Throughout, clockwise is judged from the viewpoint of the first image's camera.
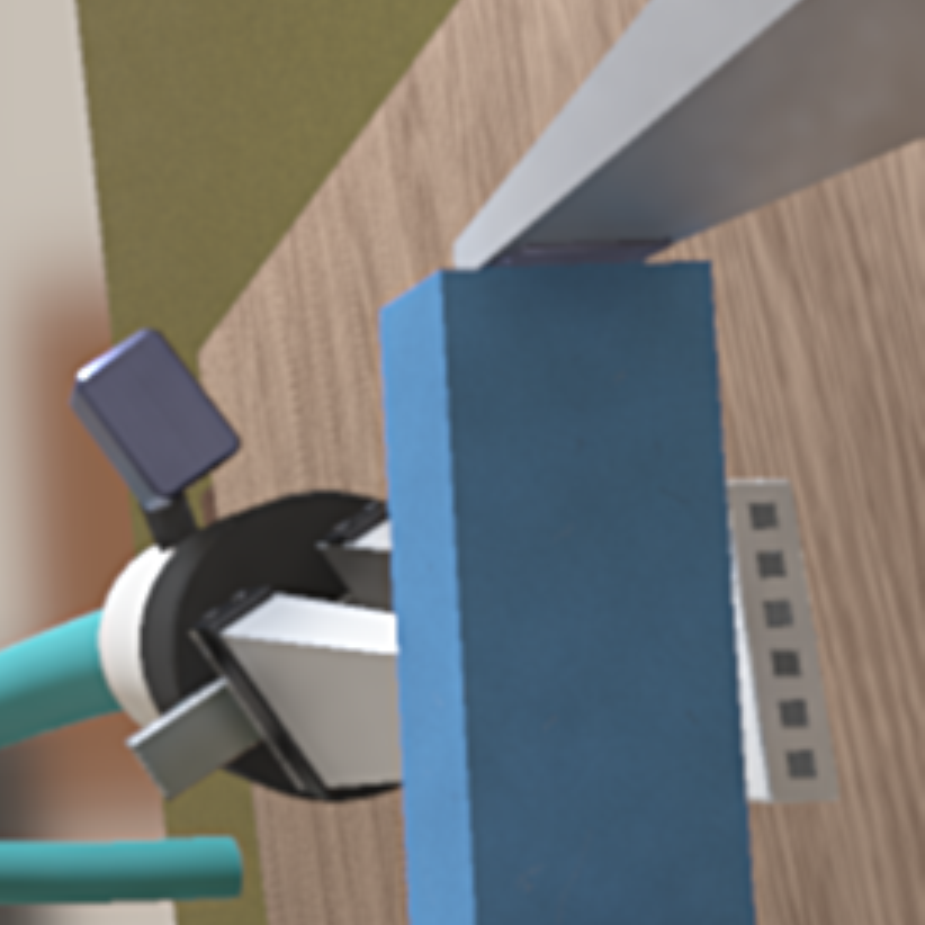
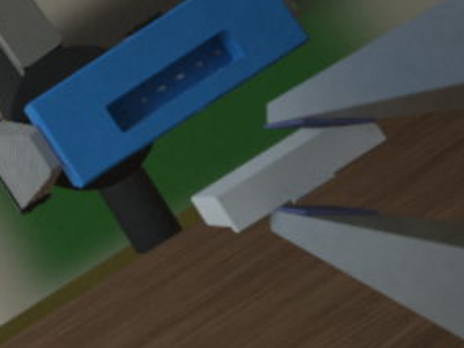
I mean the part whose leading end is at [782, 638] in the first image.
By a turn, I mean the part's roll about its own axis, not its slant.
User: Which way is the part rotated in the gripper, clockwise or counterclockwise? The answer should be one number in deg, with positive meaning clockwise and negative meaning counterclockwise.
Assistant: +31
